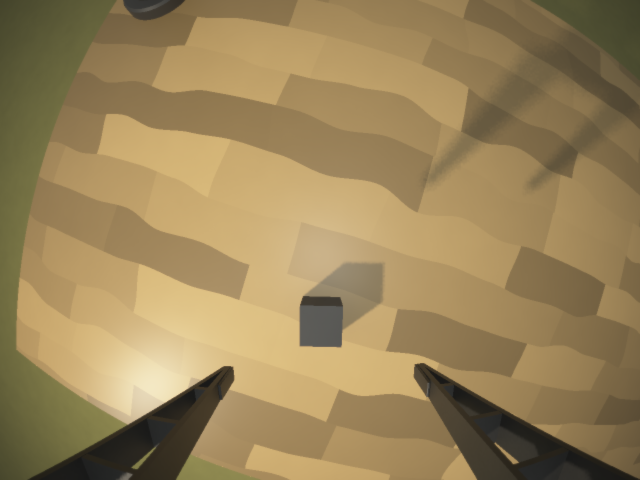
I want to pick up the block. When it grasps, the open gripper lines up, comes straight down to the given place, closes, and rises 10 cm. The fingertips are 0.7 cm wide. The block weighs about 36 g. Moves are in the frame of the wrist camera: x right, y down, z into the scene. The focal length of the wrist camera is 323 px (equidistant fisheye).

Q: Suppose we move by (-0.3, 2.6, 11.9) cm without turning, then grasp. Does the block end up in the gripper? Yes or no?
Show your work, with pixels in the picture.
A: Open fingertips: (267, 345) and (369, 344)
Their height above the table: 1.4 cm
Way in: clear.
Between the pads: nothing. They close 0.4 cm to the side of it.
Answer: No
